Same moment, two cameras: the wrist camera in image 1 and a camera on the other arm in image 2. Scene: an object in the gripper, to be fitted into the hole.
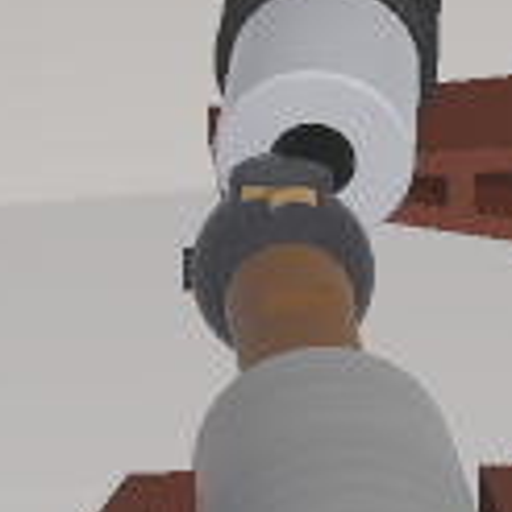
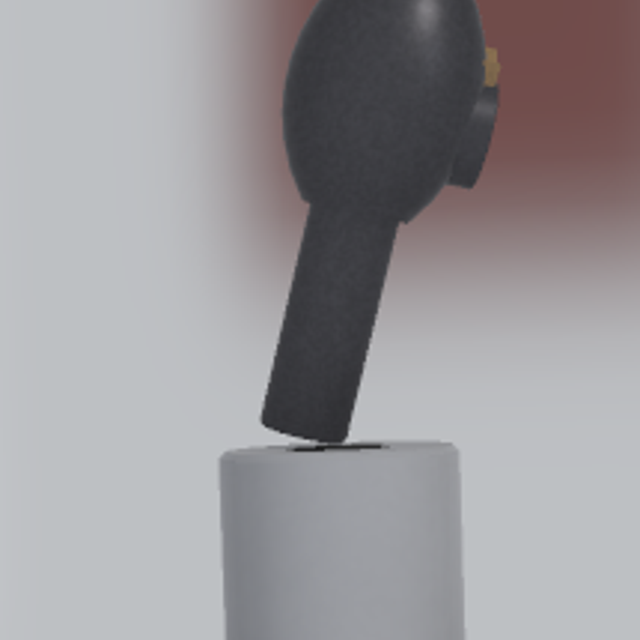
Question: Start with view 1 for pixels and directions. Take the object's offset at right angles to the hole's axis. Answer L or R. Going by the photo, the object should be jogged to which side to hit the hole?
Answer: R
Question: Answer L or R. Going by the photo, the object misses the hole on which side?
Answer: L
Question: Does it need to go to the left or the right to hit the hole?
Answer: right
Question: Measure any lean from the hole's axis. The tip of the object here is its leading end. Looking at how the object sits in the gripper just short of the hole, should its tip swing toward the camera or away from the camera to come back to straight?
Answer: Its tip should swing 16° toward the camera.
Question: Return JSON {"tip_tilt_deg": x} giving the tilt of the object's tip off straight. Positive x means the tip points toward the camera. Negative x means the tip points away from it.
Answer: {"tip_tilt_deg": -16}
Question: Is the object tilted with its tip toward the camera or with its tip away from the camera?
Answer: It's tilted 16° with its tip away from the camera.
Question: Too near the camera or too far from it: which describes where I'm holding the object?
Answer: Too far from it.
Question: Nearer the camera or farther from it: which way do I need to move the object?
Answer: Nearer the camera.
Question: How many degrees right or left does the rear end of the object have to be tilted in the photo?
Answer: 5° left.
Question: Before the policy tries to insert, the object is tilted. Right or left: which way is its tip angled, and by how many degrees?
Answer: Left, 5 degrees
